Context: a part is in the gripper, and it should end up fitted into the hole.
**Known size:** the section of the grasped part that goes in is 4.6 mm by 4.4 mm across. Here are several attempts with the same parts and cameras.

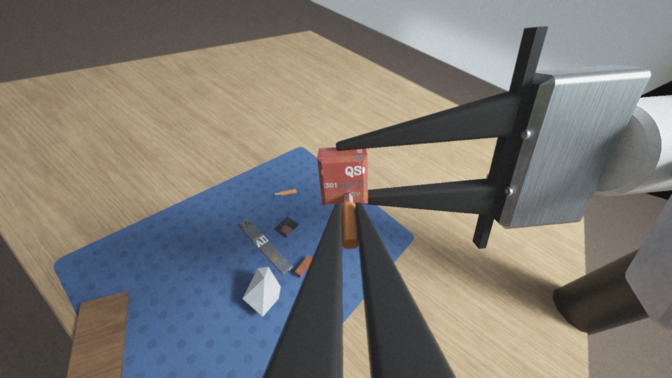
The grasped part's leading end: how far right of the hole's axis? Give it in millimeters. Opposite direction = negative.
0.0

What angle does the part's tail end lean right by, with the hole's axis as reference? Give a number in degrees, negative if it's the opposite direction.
0

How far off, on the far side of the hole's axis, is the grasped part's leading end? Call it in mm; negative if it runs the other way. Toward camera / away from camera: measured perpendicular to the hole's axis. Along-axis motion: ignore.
0.0
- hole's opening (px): (347, 196)
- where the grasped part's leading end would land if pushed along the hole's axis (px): (347, 196)

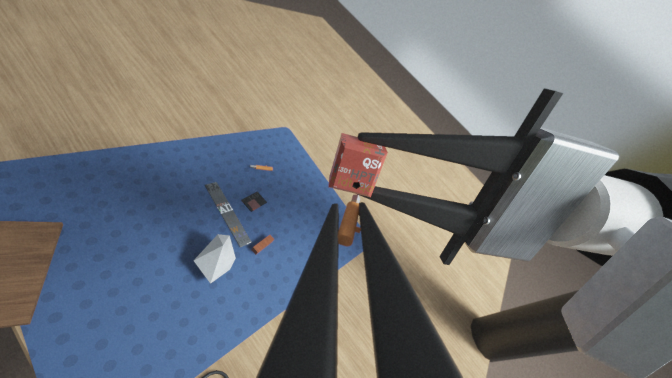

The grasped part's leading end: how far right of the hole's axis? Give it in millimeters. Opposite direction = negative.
-0.9

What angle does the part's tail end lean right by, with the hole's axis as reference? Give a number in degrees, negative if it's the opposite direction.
-10

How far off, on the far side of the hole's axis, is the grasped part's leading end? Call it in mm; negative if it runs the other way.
2.4
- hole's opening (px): (356, 185)
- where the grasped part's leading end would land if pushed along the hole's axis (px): (355, 189)

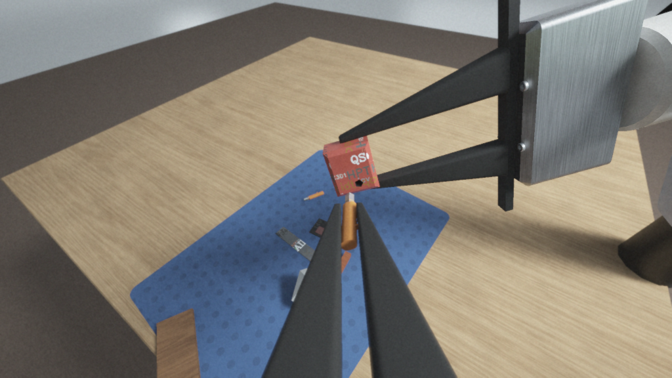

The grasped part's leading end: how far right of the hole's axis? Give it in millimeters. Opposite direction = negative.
-5.5

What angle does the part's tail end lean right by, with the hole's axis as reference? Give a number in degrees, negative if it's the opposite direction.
-2

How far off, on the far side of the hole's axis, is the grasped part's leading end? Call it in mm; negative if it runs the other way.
1.2
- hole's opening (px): (358, 183)
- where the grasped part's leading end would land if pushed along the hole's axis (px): (349, 185)

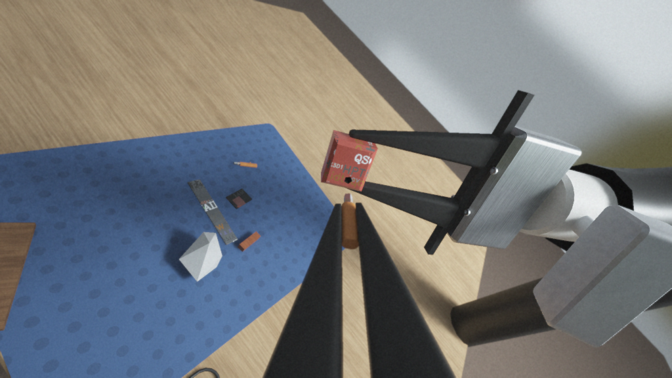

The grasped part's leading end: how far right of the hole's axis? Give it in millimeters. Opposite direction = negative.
-1.7

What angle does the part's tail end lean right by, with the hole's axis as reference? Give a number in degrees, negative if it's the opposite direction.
-3

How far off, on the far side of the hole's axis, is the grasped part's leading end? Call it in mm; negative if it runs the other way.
0.7
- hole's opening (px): (348, 180)
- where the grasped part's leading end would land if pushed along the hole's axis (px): (345, 181)

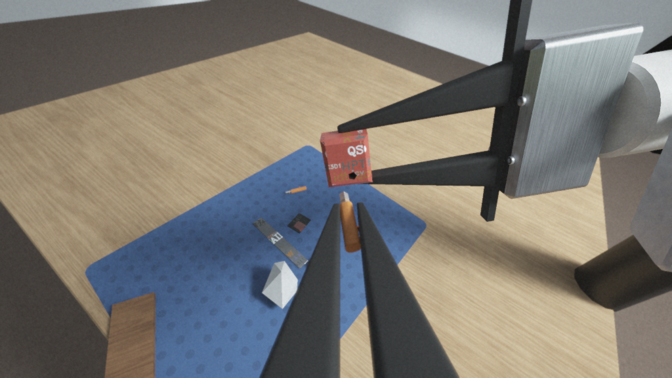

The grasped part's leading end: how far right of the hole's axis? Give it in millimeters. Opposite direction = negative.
-5.4

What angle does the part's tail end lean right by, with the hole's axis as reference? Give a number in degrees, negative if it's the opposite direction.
5

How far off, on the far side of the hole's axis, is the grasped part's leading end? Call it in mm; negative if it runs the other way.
5.3
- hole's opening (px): (352, 175)
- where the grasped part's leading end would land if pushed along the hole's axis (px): (343, 184)

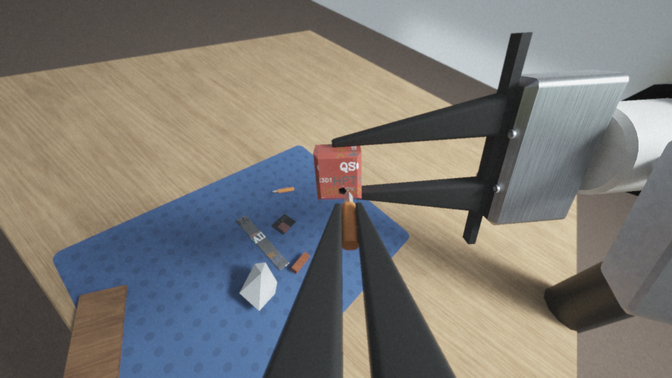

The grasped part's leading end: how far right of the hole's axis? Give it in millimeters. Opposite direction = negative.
2.9

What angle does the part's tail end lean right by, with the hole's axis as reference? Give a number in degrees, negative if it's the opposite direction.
0

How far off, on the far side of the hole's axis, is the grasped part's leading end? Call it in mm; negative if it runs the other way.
-1.0
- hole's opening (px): (342, 191)
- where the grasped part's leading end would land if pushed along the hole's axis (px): (347, 189)

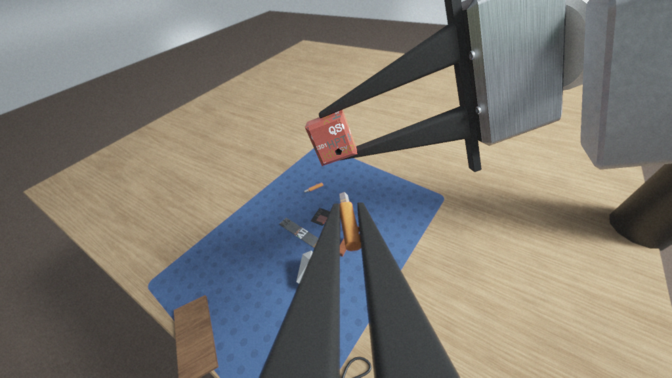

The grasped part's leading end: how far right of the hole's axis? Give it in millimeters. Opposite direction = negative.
2.7

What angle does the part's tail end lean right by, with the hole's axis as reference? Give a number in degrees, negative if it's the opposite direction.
6

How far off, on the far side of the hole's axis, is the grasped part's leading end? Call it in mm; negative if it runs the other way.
9.0
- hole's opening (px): (338, 151)
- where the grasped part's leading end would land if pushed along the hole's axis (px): (342, 164)
